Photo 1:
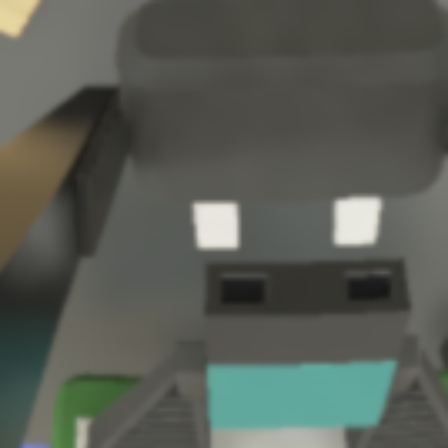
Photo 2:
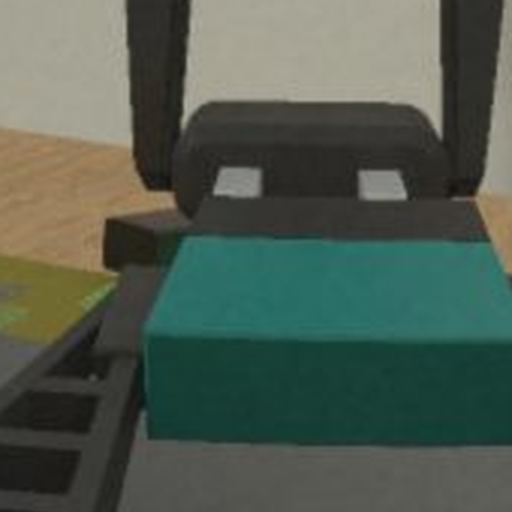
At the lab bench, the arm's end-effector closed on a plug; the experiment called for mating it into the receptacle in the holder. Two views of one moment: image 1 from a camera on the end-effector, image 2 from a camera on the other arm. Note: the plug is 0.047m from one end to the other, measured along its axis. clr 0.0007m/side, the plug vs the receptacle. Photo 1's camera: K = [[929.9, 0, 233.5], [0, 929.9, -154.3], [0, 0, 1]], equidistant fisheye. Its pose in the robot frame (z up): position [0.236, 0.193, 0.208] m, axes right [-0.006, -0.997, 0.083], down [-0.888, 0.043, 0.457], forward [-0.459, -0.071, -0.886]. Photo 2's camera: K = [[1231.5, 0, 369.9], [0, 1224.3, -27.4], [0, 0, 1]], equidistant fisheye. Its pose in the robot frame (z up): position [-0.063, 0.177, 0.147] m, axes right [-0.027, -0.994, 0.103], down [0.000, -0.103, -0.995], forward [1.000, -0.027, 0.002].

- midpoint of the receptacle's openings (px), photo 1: (307, 288)
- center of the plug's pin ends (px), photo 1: (286, 238)
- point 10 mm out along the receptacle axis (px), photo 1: (310, 257)
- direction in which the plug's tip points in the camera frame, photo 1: [0.03, 0.86, 0.51]
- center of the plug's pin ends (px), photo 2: (310, 209)
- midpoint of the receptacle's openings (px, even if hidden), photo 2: (339, 239)
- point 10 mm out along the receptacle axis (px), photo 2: (339, 219)
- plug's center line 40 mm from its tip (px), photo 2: (309, 154)
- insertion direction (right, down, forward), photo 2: [0.02, 0.07, -1.00]
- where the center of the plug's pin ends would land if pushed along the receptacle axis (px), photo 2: (306, 239)
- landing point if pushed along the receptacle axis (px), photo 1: (282, 288)
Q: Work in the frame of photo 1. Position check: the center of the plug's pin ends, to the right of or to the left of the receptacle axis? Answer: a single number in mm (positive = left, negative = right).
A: 4.3
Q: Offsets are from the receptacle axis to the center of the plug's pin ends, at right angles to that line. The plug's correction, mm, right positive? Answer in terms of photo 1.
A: 4.3 mm
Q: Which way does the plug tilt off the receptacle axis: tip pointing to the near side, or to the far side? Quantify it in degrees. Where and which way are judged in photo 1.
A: near side, 0.5°
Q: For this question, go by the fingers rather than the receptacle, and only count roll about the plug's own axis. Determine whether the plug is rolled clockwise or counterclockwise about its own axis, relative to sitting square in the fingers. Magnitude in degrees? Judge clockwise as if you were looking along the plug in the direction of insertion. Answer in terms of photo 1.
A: 0.0°
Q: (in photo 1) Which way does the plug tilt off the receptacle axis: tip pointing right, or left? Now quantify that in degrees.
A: right, 1.8°
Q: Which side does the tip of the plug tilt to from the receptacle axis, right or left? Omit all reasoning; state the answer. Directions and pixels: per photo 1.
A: right
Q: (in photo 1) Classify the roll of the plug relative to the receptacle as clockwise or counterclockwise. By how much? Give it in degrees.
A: 0.0°
